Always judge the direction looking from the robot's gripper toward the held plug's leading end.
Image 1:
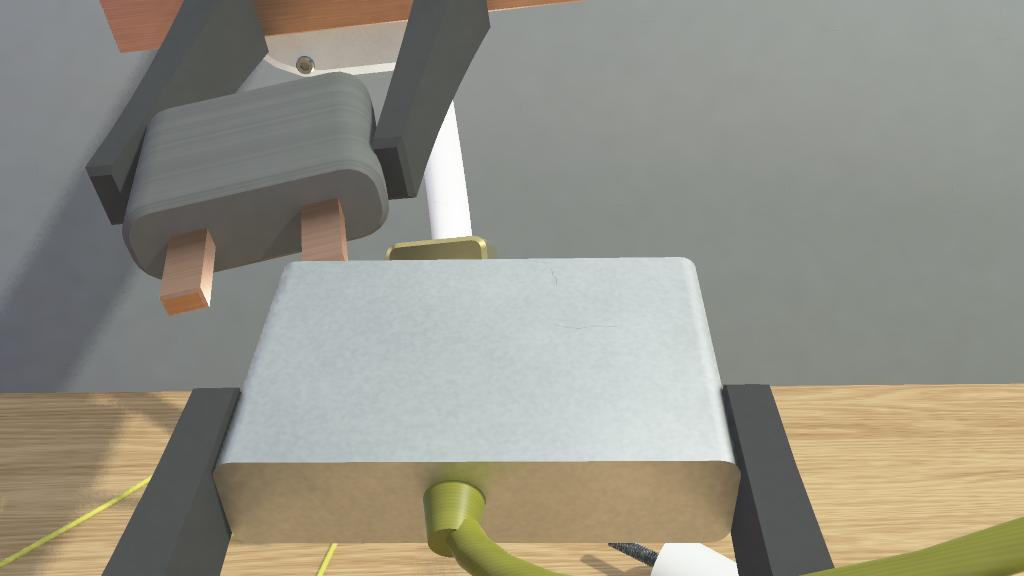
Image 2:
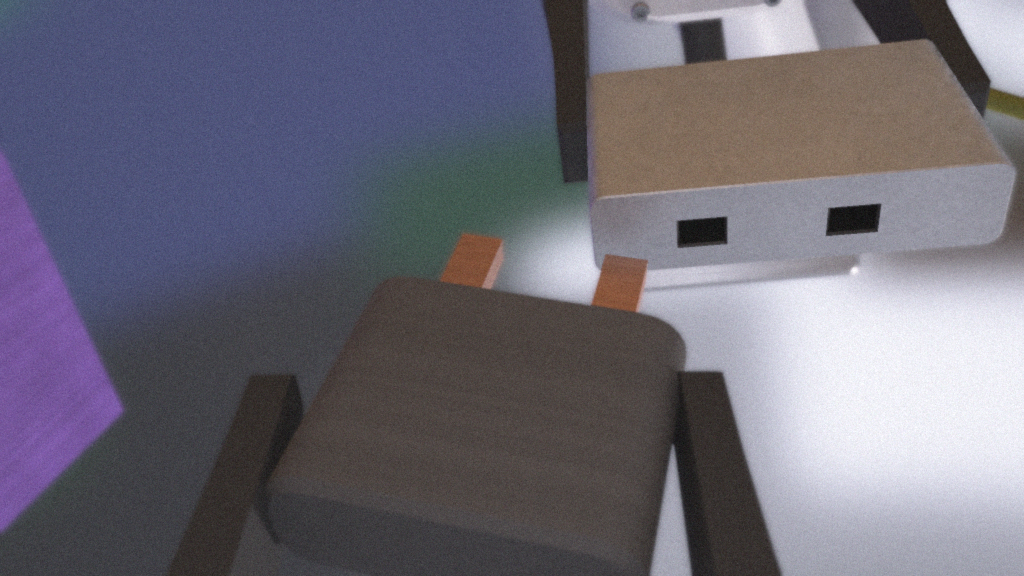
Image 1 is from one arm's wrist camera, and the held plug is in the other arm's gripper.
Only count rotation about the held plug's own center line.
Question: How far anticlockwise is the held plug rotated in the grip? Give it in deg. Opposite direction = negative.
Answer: -1
